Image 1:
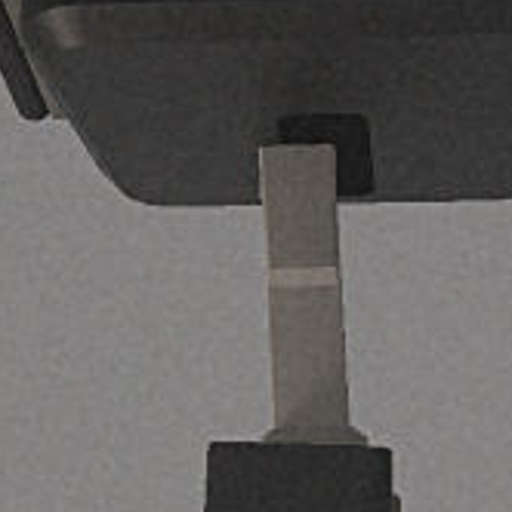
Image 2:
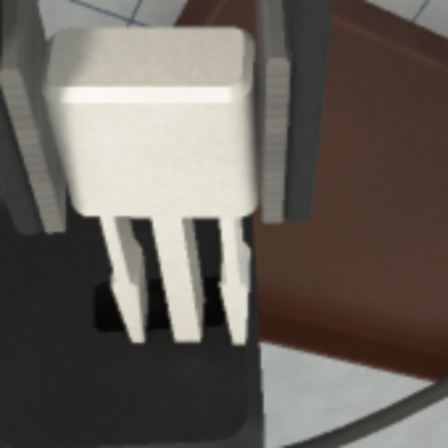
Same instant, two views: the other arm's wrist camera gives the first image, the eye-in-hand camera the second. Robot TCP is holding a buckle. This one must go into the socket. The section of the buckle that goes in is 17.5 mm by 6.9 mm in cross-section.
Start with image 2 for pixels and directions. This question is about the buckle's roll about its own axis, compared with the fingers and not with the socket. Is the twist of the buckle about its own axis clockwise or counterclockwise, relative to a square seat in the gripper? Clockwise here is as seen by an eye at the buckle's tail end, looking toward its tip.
Clockwise

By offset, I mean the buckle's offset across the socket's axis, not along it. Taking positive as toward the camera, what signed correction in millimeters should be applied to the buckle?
-3.9 mm

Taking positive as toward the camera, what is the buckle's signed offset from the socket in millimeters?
+3.9 mm

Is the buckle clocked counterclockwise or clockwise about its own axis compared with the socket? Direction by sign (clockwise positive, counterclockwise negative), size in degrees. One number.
6

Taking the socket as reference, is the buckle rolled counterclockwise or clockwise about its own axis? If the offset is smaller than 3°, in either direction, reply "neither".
Clockwise

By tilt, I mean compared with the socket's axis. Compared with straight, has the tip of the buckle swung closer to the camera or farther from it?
closer

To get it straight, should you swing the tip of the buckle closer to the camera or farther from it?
farther

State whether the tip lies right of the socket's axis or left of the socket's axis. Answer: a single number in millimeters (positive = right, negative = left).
3.7
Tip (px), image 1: (296, 181)
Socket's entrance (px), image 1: (328, 158)
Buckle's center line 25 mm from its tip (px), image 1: (310, 429)
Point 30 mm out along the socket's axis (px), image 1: (327, 468)
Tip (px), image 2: (189, 321)
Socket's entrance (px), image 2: (160, 304)
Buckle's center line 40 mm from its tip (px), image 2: (154, 105)
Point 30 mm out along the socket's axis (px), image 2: (136, 163)
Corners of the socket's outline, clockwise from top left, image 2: (93, 282), (226, 275), (228, 326), (93, 333)
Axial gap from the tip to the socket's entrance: 0.6 mm
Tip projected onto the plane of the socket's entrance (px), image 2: (190, 324)
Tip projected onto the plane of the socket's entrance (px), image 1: (296, 176)

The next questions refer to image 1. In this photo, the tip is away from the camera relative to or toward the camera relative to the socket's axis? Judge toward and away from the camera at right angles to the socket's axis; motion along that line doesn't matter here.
Away

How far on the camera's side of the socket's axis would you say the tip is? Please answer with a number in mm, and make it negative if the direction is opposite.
-4.4
